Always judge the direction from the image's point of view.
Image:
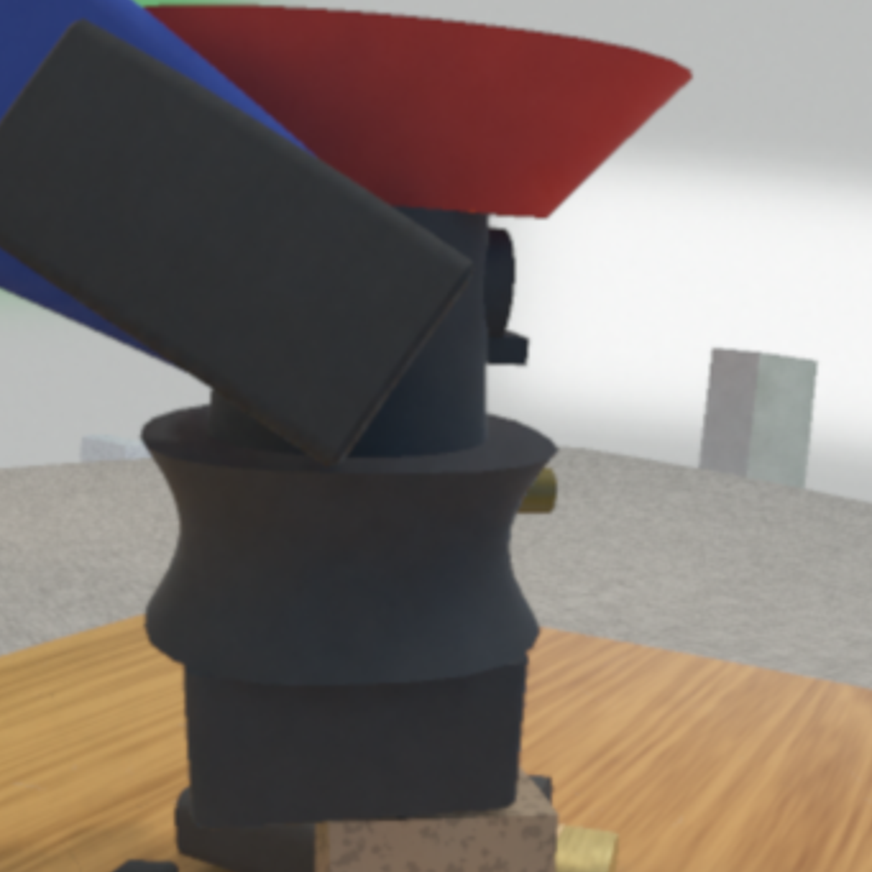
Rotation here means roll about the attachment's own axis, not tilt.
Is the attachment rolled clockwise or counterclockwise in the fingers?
Counterclockwise

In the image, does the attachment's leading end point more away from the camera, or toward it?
Away
